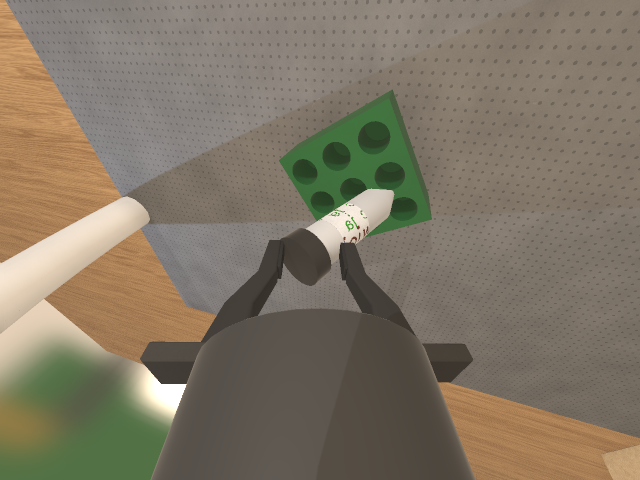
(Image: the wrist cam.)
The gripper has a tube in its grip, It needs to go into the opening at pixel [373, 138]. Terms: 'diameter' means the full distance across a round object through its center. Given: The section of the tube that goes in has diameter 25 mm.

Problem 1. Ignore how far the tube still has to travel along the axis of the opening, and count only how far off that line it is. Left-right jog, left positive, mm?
22.6 mm
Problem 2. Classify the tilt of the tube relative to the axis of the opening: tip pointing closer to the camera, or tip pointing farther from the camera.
Closer
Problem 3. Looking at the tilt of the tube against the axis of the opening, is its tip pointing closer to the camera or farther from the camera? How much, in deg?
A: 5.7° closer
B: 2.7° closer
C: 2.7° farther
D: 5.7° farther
B
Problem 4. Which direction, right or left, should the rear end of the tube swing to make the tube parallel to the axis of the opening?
Right
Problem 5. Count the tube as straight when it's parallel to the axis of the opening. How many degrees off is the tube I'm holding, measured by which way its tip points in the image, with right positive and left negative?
26.0°
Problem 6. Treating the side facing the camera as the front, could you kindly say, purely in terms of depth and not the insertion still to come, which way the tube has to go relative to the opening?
Toward the front
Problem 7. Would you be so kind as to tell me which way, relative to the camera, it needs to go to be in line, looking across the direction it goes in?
Toward the camera
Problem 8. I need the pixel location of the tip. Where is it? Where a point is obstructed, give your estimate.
[390, 193]
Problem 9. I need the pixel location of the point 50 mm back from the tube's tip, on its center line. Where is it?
[351, 222]
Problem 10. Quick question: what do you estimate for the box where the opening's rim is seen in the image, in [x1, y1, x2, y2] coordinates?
[357, 121, 390, 154]
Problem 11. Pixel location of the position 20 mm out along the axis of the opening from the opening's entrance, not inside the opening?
[371, 145]
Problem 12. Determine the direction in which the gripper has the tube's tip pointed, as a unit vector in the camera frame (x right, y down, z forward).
[0.67, -0.48, 0.56]
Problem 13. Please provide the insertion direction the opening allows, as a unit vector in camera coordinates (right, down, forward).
[0.28, -0.61, 0.74]
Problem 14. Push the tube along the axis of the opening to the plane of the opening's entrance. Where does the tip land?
[393, 171]
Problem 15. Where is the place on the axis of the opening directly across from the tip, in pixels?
[367, 155]
